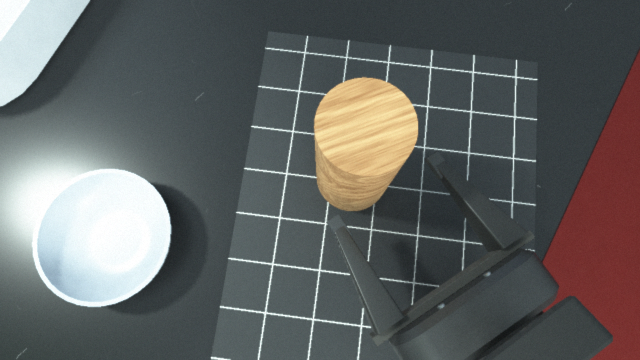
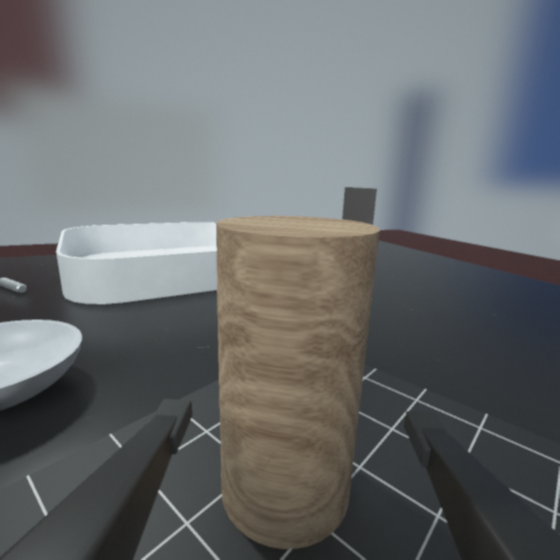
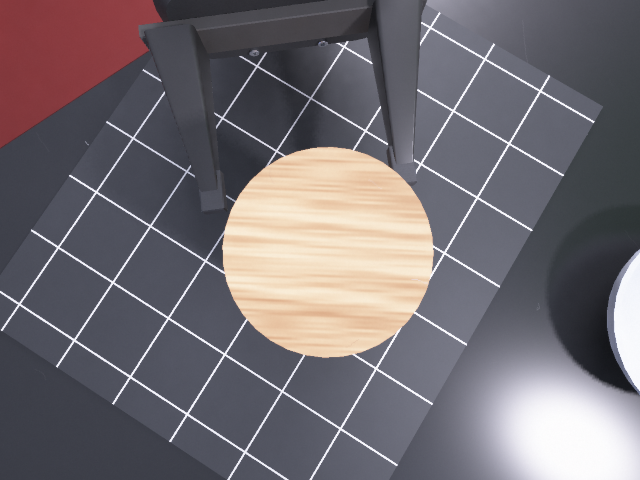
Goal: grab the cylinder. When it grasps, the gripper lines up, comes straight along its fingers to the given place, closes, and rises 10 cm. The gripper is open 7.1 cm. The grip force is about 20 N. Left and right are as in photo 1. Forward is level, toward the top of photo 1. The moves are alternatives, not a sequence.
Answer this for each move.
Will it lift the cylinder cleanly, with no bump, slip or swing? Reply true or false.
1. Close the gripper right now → false
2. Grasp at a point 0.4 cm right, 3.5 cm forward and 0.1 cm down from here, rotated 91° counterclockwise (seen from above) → false
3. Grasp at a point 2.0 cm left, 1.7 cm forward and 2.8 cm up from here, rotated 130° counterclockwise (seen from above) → true
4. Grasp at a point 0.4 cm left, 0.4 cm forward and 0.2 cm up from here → false
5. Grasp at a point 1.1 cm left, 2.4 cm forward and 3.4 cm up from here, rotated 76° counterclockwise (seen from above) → true
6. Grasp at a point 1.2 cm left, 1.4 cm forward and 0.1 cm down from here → true
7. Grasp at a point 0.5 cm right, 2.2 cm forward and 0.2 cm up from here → false
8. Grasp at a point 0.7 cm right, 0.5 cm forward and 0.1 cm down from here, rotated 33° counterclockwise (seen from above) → false
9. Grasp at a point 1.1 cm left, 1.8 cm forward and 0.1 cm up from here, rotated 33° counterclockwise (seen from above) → true
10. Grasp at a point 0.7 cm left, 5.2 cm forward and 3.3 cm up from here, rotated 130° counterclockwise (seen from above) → false
